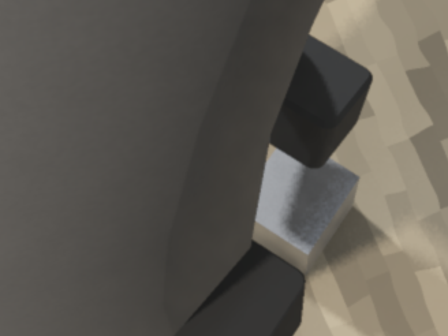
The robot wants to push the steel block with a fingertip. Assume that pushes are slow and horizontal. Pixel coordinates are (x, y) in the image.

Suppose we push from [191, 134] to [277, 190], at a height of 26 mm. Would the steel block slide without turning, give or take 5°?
Yes.

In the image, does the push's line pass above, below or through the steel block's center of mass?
Through it

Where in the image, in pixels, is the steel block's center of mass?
[297, 206]
